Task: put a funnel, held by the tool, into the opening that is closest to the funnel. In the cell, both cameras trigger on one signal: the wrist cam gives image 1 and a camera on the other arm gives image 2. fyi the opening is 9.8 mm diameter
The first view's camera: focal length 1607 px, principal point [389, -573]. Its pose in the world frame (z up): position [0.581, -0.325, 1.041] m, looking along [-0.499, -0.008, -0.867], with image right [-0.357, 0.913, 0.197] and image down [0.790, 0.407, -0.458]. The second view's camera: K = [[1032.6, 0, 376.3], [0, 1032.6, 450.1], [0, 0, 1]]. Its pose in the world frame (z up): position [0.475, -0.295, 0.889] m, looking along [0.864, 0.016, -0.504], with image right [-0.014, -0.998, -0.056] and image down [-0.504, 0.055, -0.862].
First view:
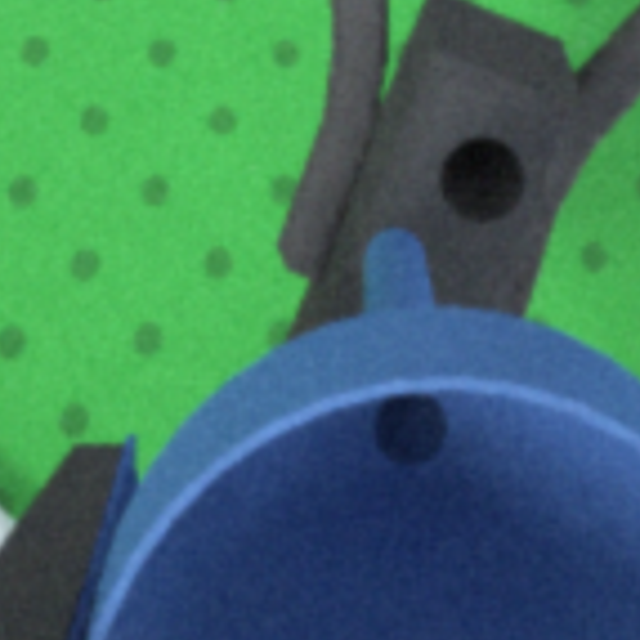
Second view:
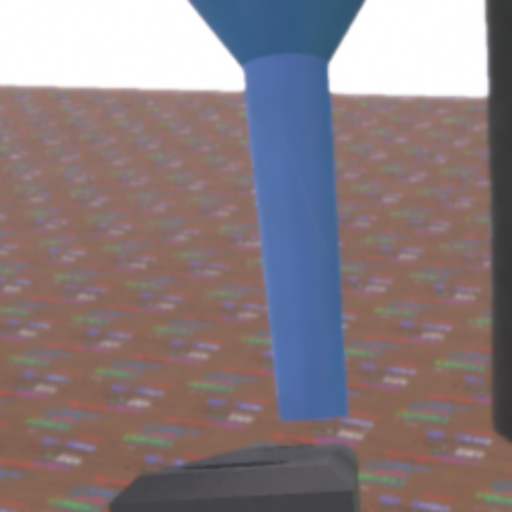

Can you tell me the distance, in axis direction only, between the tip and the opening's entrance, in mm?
4 mm
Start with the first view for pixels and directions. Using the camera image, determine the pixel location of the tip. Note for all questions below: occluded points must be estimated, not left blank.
[394, 259]
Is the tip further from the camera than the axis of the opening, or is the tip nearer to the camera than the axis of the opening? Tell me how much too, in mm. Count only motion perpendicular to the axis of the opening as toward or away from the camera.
Further, 6 mm
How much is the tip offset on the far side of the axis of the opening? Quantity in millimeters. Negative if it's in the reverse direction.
6
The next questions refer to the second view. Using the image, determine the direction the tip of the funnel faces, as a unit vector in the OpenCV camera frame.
[0.08, 0.99, 0.08]
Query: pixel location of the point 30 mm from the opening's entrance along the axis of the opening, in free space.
[214, 122]
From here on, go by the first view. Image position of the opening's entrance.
[482, 179]
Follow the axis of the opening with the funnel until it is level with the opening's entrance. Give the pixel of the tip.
[394, 243]
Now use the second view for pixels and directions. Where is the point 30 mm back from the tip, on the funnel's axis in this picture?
[288, 106]
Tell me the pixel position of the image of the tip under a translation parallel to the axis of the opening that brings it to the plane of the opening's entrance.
[316, 456]
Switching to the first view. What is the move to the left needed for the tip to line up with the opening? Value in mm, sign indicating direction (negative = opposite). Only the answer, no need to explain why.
-11
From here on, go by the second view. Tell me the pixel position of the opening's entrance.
[235, 465]
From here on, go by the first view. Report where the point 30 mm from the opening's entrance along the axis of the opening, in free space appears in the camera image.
[501, 316]
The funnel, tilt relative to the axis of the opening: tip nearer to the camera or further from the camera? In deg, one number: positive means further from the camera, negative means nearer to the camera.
2
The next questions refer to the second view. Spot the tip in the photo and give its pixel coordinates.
[313, 417]
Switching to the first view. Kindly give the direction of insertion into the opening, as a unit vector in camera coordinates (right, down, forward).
[0.00, 0.03, 1.00]
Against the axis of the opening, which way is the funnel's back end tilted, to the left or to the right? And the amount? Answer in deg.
Right, 2°
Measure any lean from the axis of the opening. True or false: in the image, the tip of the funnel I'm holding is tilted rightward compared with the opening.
False
